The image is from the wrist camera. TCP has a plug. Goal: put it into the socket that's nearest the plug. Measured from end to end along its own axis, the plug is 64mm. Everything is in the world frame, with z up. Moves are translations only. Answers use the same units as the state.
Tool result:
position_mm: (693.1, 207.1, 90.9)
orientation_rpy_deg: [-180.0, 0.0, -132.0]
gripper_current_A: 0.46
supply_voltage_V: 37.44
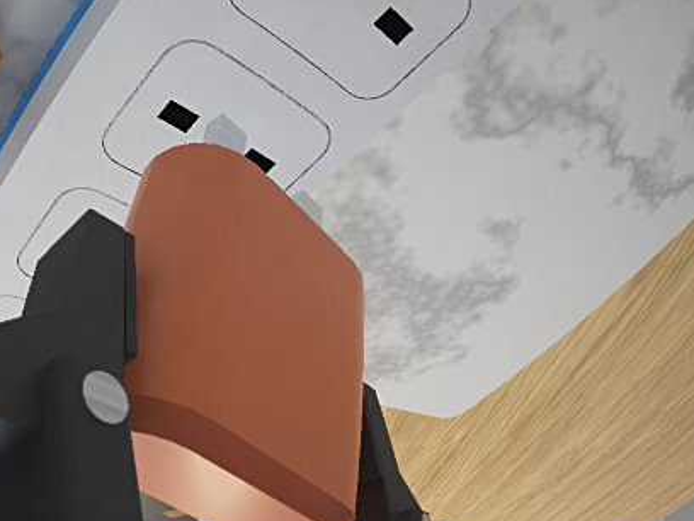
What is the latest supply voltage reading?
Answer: 37.44 V

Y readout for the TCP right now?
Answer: 207.1
